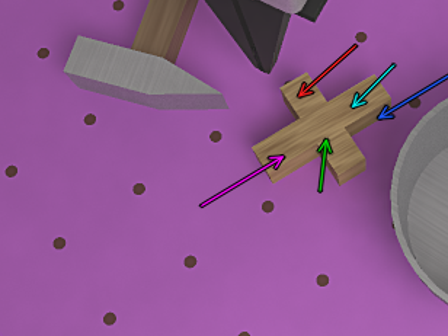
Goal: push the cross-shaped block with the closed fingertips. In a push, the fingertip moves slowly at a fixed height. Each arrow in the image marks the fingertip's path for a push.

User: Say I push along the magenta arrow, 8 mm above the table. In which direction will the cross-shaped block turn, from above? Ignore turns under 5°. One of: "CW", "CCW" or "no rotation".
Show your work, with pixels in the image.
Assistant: The push goes from (201, 205) to (282, 157).
In the image, it goes mostly right.
The center of mass is at (323, 129).
The push's line passes through the center of mass.
Pushing right, through the center of mass, slides it with almost no turn.
Answer: no rotation
